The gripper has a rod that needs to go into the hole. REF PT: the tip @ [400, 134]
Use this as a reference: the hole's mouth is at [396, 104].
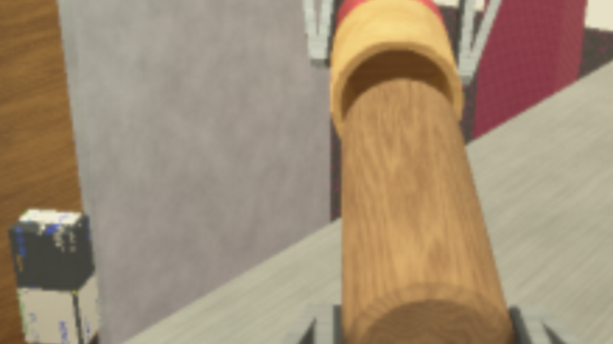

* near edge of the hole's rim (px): [389, 49]
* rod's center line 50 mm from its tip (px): [412, 224]
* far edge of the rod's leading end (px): [406, 180]
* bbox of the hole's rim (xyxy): [340, 49, 453, 157]
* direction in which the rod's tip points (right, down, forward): [0.01, -0.54, 0.84]
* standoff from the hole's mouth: 22 mm
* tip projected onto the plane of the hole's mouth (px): [396, 103]
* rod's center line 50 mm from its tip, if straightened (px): [412, 224]

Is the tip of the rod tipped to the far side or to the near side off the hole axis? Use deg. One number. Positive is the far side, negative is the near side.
0

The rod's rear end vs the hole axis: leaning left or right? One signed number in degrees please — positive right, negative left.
0

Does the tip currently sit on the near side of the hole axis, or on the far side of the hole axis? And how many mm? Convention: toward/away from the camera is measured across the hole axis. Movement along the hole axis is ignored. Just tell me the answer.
0 mm
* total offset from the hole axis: 0 mm
